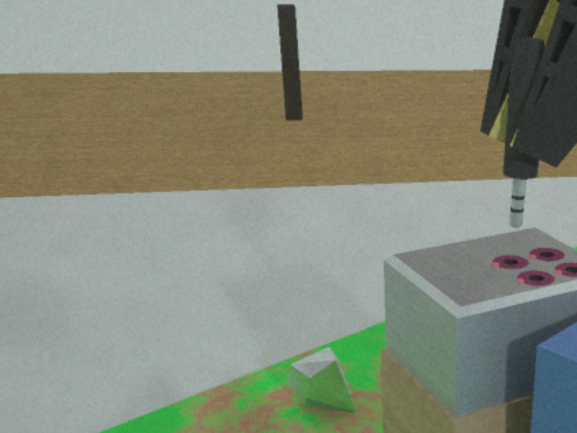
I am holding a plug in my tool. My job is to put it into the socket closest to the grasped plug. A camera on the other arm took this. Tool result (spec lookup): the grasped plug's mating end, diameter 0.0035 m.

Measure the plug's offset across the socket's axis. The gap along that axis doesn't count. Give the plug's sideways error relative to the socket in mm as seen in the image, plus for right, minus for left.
+0.8 mm
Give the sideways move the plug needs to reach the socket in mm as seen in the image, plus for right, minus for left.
-0.8 mm
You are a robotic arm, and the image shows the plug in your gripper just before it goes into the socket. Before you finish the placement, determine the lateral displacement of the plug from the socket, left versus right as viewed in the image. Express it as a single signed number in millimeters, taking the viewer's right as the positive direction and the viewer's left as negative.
+0.8 mm
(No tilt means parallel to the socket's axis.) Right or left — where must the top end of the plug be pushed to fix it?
It must be pushed to the left.
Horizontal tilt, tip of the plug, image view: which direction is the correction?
Right
